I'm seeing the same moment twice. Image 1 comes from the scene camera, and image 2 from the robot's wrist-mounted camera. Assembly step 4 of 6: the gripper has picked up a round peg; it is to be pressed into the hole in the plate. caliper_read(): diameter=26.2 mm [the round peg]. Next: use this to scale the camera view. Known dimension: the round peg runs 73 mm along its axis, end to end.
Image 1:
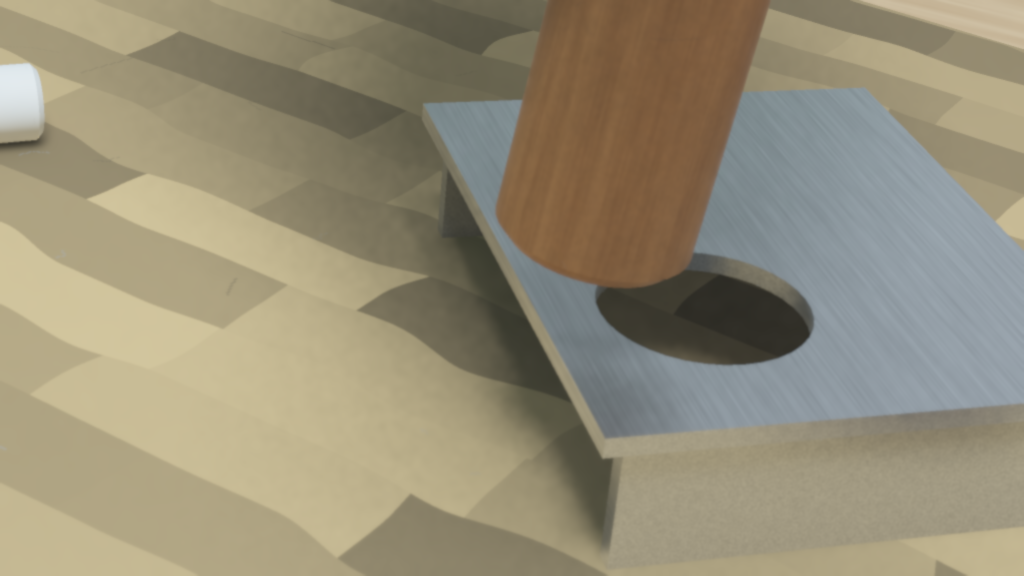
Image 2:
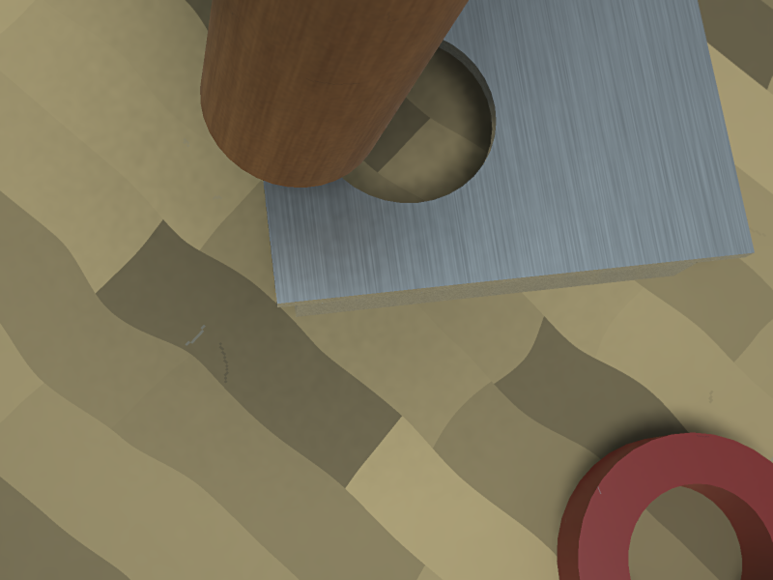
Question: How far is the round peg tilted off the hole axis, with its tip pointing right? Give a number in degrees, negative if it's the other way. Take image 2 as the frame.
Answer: -8
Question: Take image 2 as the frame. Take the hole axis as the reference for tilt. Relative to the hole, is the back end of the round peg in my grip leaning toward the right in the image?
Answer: Yes
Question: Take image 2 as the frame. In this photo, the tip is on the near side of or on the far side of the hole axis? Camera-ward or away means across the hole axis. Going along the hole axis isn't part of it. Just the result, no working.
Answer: Near side
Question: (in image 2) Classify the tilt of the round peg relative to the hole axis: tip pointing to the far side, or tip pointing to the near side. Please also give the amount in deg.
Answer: Near side, 2 deg
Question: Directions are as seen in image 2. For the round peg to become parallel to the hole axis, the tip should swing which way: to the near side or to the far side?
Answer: Far side
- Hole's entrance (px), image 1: (704, 306)
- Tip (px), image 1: (590, 243)
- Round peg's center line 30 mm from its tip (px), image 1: (649, 32)
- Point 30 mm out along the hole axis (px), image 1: (736, 106)
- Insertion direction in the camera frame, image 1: [-0.09, 0.86, 0.50]
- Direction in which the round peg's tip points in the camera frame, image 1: [-0.22, 0.85, 0.47]
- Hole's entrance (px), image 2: (404, 114)
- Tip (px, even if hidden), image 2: (291, 105)
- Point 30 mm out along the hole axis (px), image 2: (436, 17)
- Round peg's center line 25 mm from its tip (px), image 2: (324, 18)
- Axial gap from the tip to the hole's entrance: 12.4 mm
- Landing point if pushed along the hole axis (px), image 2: (290, 139)
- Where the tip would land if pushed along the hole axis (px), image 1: (579, 325)
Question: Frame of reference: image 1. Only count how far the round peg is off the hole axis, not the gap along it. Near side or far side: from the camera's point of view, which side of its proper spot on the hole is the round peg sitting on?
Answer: Near side
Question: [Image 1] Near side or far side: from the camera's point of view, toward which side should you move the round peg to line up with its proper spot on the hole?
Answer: Far side
